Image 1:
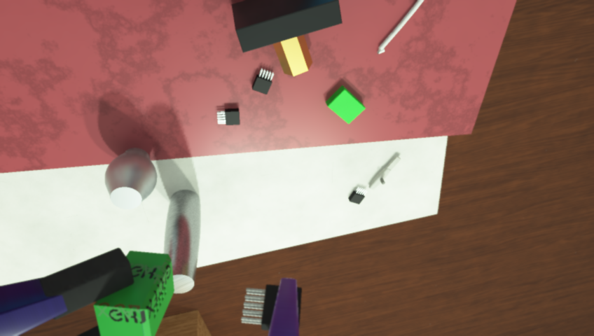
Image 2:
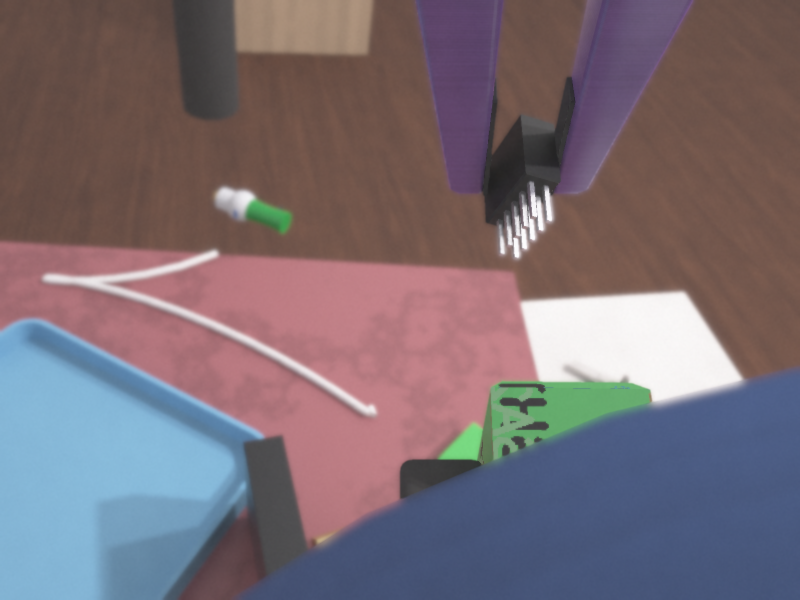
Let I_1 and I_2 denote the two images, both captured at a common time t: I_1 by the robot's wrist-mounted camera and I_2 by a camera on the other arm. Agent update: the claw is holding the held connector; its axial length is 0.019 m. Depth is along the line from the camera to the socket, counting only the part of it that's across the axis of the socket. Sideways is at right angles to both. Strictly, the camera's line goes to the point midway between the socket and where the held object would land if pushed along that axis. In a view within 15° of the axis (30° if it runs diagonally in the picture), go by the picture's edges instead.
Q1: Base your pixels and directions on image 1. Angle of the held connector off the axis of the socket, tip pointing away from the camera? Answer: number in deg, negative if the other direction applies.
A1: 0

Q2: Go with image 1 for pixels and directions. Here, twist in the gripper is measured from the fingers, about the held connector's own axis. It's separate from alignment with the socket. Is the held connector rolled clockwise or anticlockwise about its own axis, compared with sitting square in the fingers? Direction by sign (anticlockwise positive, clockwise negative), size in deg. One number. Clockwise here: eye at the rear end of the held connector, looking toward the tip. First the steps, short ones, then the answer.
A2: Across its tip, its midline runs from (241, 320) to (246, 289)
Square in the fingers, that would run from (241, 317) to (246, 293)
So it's rolled about 22° anticlockwise
Final answer: 22

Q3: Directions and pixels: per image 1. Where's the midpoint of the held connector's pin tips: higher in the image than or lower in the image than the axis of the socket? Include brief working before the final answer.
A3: Tip at (244, 304), socket at (160, 301)
Gap along the axis ≈ 29.0 mm
Pushed straight in, it lands at (160, 297)
Its miss has a component of 4.1 px toward the top of the picture
Scale that way ≈ 3.09 px/mm
Offset = 4.1 / 3.09 = 1.3 mm
Final answer: Higher

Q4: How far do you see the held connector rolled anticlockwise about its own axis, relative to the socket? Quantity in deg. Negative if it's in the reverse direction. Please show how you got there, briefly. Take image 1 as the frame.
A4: Across its tip, its midline runs from (241, 320) to (246, 289)
Matched to the socket, that would run from (241, 317) to (246, 293)
So it's rolled about 22° anticlockwise
Final answer: 22
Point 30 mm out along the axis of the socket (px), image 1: (246, 309)
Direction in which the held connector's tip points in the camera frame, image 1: [-1.00, -0.09, 0.01]
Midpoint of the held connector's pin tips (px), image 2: (524, 238)
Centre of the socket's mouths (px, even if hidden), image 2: (546, 412)
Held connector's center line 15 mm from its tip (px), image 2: (518, 165)
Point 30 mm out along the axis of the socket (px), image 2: (530, 229)
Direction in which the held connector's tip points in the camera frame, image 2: [-0.03, 0.85, -0.52]
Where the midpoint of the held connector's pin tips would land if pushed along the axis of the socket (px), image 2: (538, 415)
